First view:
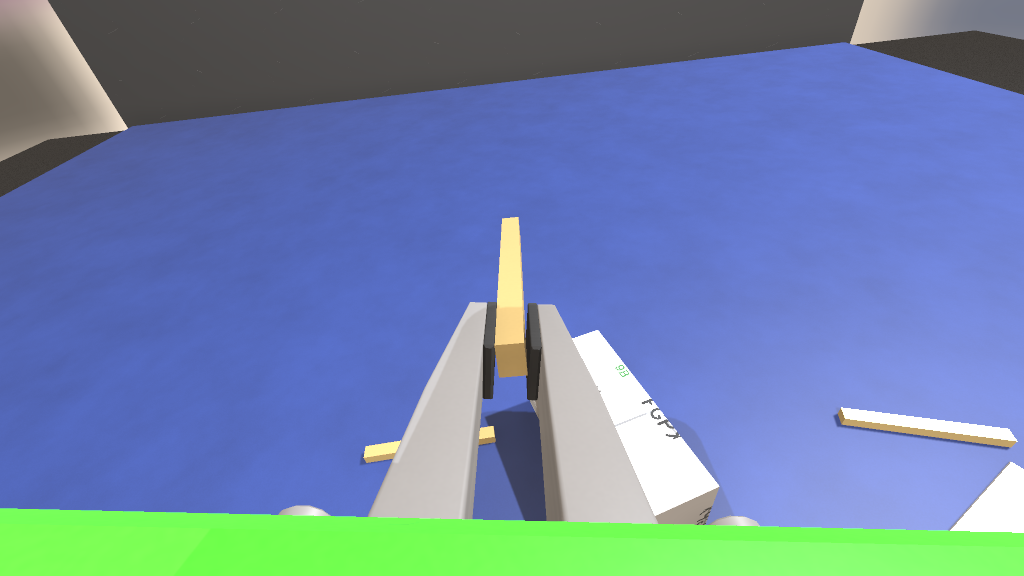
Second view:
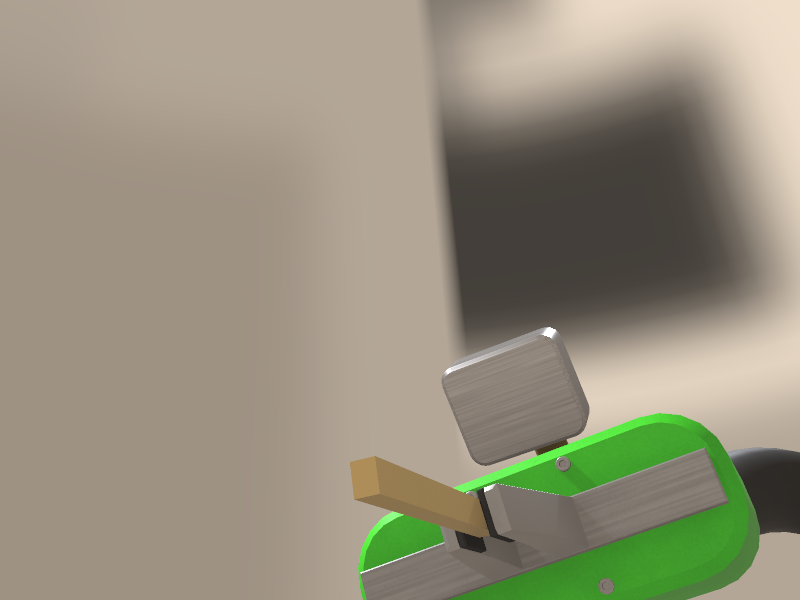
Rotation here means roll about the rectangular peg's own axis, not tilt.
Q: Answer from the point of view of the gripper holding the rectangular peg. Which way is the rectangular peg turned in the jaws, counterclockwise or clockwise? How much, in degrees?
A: 7.9° counterclockwise

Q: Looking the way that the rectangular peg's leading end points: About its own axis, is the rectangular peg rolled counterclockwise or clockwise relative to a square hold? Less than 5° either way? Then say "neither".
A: counterclockwise

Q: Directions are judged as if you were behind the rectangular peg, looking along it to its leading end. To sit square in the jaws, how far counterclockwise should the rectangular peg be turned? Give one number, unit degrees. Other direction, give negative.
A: -7.9

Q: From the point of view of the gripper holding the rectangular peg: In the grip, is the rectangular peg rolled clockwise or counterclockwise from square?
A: counterclockwise
